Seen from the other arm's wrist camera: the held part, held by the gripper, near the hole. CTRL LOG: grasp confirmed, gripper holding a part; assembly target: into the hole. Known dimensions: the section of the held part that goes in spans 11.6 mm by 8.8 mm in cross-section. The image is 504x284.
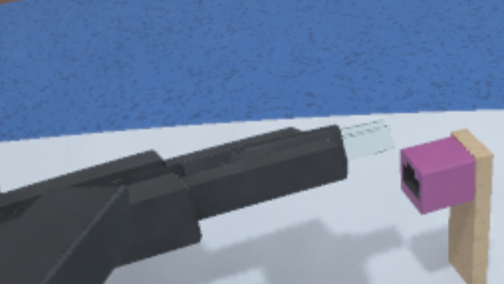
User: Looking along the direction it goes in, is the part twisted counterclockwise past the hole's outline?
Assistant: Yes.
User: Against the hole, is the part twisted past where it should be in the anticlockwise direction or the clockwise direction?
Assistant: anticlockwise
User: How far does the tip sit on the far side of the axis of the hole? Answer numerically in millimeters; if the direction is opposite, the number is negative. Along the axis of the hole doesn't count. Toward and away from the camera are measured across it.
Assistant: -0.2
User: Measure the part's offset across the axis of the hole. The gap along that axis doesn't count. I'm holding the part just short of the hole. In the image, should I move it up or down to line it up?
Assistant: down
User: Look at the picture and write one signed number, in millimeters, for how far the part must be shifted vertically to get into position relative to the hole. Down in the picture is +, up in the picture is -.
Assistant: +14.0 mm
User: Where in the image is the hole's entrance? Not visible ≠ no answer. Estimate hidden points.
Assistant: (411, 182)
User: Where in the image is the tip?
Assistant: (386, 138)
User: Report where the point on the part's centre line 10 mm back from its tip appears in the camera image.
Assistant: (354, 146)
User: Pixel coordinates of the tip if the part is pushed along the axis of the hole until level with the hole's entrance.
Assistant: (399, 135)
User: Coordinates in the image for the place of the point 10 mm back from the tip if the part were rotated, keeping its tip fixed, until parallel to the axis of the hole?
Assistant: (354, 147)
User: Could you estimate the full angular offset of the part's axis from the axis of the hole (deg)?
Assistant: 2°
